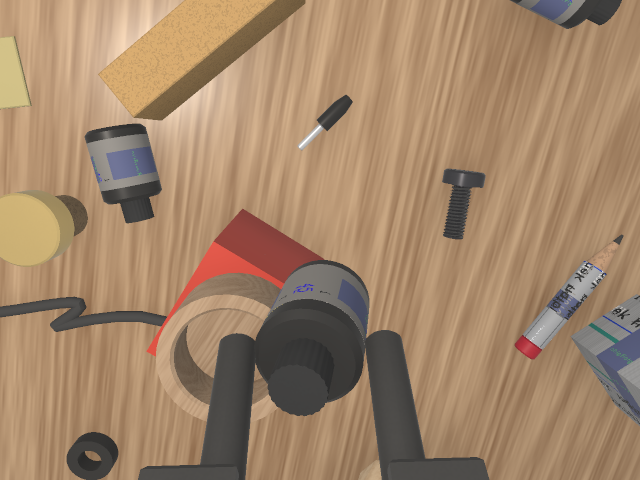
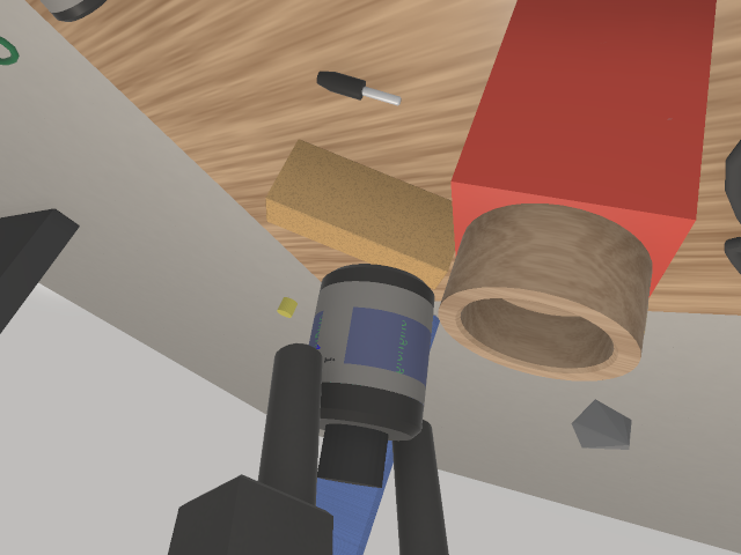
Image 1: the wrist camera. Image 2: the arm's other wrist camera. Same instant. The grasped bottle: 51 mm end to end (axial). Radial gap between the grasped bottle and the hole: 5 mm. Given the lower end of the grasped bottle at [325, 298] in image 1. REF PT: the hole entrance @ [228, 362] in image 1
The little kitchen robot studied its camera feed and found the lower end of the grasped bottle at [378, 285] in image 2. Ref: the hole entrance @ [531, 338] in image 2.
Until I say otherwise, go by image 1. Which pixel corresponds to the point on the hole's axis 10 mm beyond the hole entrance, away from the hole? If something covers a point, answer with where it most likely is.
[223, 376]
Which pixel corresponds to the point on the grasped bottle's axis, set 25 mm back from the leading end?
[314, 335]
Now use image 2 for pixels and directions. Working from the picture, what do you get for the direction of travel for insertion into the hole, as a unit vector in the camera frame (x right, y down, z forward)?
[0.35, -0.84, 0.43]
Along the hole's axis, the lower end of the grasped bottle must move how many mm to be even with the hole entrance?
3.0 mm
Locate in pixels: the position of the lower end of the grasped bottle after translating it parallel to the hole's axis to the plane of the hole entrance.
[382, 276]
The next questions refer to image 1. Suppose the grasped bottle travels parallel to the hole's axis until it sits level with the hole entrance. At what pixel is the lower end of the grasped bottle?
[325, 295]
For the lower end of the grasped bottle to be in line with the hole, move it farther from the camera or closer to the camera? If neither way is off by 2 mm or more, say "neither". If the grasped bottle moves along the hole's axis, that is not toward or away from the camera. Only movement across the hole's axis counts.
Farther
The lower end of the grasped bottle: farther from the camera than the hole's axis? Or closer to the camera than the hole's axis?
Closer
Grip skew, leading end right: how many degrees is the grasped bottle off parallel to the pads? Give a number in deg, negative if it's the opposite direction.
+10
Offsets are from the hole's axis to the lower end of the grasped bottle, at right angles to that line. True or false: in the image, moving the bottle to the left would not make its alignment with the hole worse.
True
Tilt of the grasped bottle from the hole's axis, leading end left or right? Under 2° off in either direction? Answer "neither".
Right
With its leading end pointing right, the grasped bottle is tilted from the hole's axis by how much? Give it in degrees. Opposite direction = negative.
+9
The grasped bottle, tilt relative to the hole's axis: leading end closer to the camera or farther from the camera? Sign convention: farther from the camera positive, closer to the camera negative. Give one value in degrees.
-8
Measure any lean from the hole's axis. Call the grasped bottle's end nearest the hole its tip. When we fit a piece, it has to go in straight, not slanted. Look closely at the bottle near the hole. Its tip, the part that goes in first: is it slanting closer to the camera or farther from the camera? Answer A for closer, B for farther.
A
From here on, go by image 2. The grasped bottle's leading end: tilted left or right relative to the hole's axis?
Left
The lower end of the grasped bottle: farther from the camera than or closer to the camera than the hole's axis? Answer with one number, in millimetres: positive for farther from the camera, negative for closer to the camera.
-9.2
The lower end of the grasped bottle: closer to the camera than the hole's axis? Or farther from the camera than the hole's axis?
Closer
